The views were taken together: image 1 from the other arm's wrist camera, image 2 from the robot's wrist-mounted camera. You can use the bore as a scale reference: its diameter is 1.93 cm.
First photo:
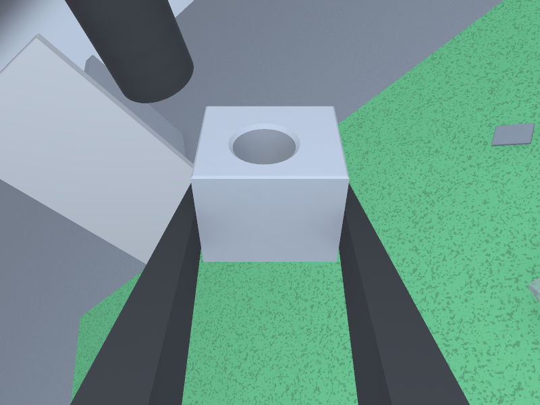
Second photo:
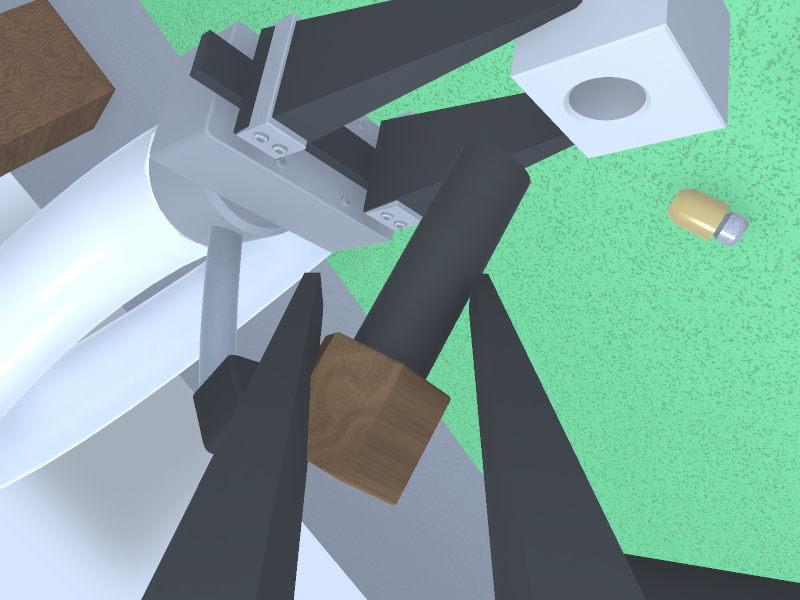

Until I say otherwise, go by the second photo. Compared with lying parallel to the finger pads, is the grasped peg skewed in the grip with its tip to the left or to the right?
right
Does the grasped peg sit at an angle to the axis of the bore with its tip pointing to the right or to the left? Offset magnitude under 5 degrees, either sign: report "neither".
right
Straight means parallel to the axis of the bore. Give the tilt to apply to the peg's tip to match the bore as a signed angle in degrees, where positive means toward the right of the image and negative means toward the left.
-19.1°
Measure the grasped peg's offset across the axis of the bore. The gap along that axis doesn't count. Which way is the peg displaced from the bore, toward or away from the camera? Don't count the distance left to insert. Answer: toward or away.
toward
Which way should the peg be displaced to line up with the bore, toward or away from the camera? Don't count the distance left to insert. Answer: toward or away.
away
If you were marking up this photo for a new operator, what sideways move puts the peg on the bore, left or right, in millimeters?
Right, 25.0 mm
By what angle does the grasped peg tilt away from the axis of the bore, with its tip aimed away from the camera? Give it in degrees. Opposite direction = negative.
-0.1
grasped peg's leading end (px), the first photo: (156, 74)
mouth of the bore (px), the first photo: (264, 142)
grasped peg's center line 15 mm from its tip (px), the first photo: (129, 20)
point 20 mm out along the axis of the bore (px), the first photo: (263, 81)
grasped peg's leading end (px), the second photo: (494, 167)
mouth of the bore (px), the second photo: (606, 103)
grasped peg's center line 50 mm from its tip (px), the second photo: (393, 353)
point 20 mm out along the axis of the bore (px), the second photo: (600, 171)
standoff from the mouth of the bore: 28.8 mm
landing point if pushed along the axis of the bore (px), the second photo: (509, 64)
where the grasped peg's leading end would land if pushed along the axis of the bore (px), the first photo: (174, 170)
